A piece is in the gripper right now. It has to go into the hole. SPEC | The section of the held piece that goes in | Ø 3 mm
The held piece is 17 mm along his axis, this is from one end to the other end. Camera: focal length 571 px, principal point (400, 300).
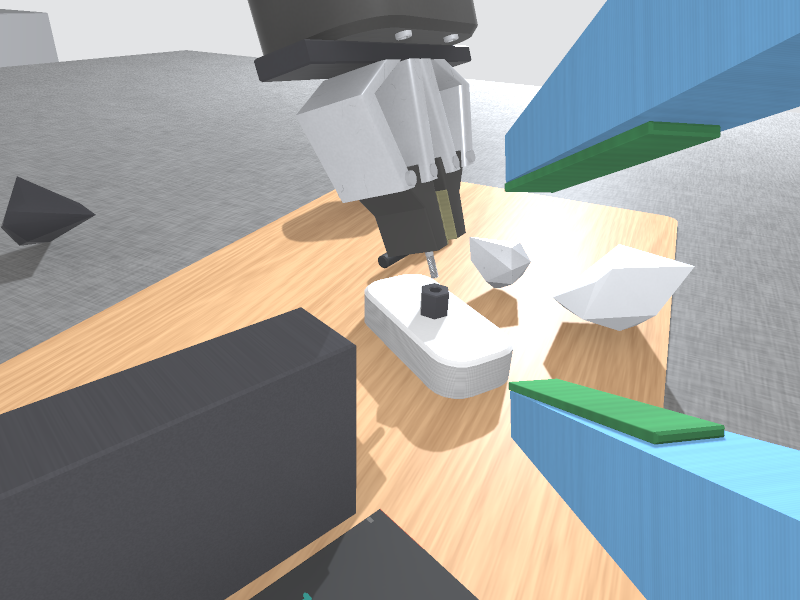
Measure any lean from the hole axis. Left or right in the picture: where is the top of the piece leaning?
Left

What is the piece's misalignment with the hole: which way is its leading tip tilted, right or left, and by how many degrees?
Right, 17.0 degrees

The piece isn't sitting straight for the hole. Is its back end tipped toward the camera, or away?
Away
